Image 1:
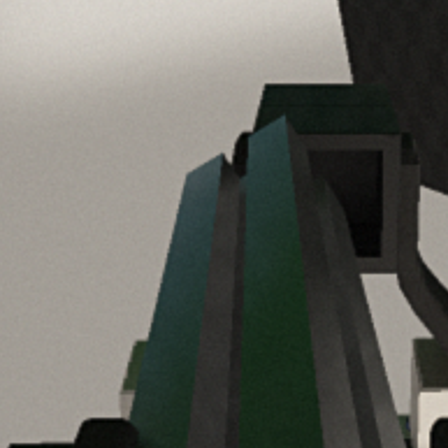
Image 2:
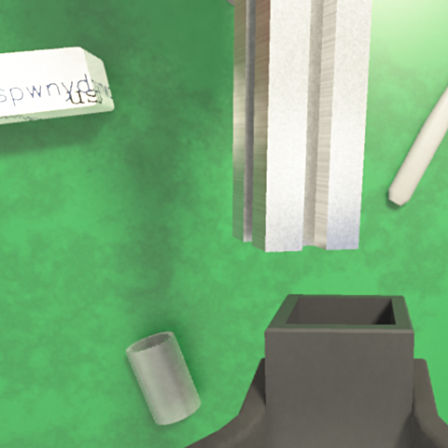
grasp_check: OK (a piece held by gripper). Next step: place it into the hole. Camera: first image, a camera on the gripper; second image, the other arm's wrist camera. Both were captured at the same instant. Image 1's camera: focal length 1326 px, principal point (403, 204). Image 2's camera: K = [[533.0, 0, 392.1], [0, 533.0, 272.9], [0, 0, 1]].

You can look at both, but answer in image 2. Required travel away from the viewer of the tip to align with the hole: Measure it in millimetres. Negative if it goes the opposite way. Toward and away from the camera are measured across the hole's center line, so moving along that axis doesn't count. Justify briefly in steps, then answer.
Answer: Image 2: tip at (293, 242), hole at (343, 309)
Image 1: tip at (265, 192), hole at (326, 204)
Let g be the gap along the axis, d the offset away from image 2's camera, and s the offset to the right in image 2
s ≈ -7.7 mm
In image 2 it looks 10.7 mm out along the axis: 0.96 g + 0.26 d + 0.01 s = 10.7
In image 1 it looks -1.8 mm out along the axis: 0.24 g - 0.97 d - 0.06 s = -1.8
Solving: g = 9.9 mm, d = 4.8 mm
Answer: -4.8
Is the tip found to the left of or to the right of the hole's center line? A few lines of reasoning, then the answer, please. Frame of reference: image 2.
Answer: Tip at (293, 242), hole at (343, 309)
Gap along the axis ≈ 9.9 mm
Pushed straight in, it lands at (294, 302)
Its miss has a component of 48.6 px to the left
Scale that way ≈ 6.33 px/mm
Offset = 48.6 / 6.33 = 7.7 mm
Answer: left
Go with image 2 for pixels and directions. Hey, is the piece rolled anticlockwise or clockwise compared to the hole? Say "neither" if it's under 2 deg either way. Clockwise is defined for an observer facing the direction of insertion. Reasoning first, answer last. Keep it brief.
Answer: Across its tip, its midline runs from (247, 243) to (335, 241)
Matched to the hole, that would run from (246, 239) to (341, 245)
So it's rolled about 31° anticlockwise
Answer: anticlockwise
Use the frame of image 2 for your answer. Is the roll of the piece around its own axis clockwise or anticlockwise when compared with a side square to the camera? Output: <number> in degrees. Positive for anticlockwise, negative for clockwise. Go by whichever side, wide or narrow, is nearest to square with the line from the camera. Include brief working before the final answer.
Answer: Across its tip, its midline runs from (247, 243) to (335, 241)
Square to the camera, that would run from (245, 240) to (340, 244)
So it's rolled about 24° anticlockwise
Answer: +24
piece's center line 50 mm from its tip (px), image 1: (269, 312)
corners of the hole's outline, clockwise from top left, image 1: (270, 149), (383, 149), (382, 258), (271, 258)
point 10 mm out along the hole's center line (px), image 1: (327, 222)
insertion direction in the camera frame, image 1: [-0.06, -0.24, 0.97]
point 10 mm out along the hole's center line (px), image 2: (343, 246)
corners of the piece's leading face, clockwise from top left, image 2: (232, 236), (316, 235), (358, 248), (265, 251)
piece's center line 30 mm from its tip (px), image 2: (300, 41)
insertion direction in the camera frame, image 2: [-0.02, 0.98, 0.20]
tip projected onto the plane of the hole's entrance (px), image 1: (268, 175)
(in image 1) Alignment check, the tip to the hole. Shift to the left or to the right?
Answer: right
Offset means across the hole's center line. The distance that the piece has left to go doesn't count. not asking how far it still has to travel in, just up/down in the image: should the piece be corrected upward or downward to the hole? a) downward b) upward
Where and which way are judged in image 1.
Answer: a
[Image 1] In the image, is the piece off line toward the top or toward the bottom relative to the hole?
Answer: Toward the top
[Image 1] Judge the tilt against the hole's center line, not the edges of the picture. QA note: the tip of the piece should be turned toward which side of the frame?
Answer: Right
